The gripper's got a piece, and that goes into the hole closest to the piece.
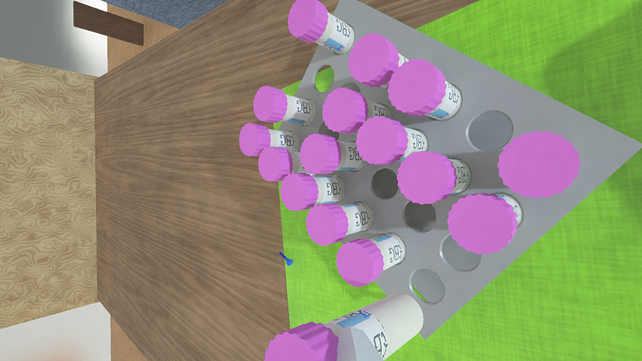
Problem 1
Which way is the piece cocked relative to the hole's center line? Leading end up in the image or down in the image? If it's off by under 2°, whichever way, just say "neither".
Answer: Down
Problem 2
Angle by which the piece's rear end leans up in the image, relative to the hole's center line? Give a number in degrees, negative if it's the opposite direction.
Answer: 8
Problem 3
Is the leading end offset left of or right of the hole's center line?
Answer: Right
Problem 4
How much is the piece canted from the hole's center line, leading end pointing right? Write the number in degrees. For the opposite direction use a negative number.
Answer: -2
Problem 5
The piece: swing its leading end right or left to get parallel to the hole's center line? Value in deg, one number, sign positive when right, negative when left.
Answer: 2
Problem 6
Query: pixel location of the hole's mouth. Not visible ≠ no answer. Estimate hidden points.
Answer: (426, 286)
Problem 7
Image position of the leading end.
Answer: (403, 313)
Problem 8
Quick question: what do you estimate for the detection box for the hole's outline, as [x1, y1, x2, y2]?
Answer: [410, 268, 443, 303]
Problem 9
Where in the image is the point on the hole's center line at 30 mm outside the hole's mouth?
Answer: (405, 302)
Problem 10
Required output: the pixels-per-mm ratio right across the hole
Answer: 1.6
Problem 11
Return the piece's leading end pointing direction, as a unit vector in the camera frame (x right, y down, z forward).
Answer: [0.61, 0.11, 0.78]
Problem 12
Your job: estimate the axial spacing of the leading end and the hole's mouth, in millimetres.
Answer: 44.5 mm
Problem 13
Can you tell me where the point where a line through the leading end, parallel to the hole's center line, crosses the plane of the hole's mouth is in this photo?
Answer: (436, 286)
